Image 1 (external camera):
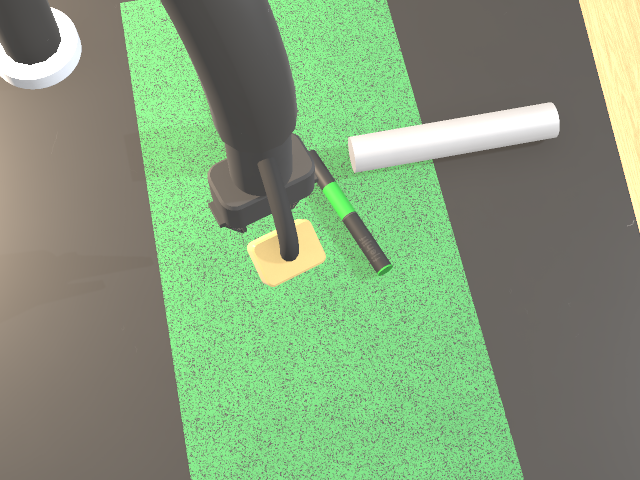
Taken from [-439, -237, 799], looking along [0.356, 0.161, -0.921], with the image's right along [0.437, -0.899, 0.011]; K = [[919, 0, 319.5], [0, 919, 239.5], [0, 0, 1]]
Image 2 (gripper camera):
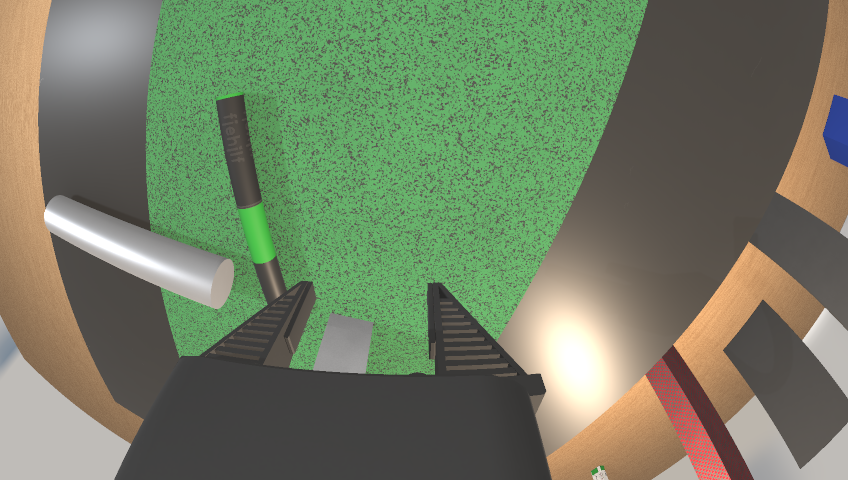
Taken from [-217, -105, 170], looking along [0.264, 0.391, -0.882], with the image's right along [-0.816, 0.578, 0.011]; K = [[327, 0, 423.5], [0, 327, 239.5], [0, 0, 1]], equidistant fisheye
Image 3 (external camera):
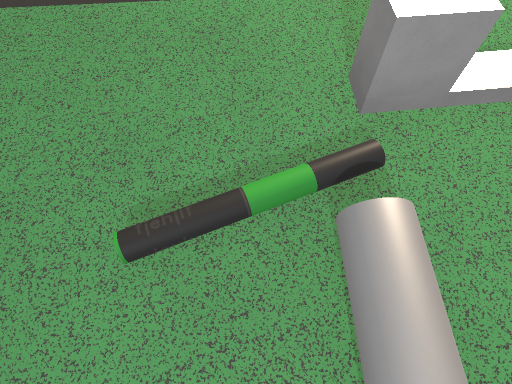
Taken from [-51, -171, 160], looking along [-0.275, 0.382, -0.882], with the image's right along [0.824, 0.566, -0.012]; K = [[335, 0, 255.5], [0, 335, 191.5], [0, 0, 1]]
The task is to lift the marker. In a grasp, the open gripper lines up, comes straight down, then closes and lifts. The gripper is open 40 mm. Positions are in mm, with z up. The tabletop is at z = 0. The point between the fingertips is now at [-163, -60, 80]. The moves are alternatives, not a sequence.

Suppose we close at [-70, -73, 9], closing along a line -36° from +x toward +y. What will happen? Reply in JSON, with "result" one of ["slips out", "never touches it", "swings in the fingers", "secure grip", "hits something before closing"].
{"result": "hits something before closing"}

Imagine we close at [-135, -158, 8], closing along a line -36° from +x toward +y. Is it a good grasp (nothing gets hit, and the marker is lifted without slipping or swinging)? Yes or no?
Yes

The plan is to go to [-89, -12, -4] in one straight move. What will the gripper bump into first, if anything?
The stepped solid steel block

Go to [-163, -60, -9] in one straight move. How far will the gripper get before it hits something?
About 81 mm
